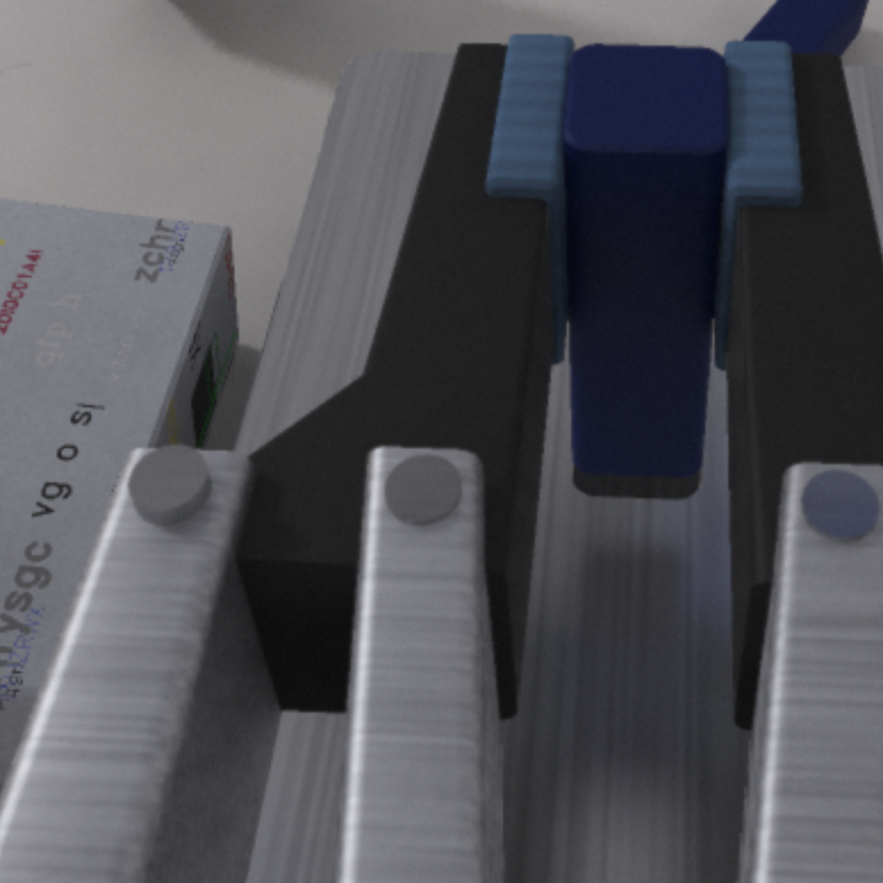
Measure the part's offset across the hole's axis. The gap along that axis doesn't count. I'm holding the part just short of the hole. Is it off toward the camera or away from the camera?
It's off toward the camera.
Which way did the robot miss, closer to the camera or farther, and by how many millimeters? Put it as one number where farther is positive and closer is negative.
-9 mm
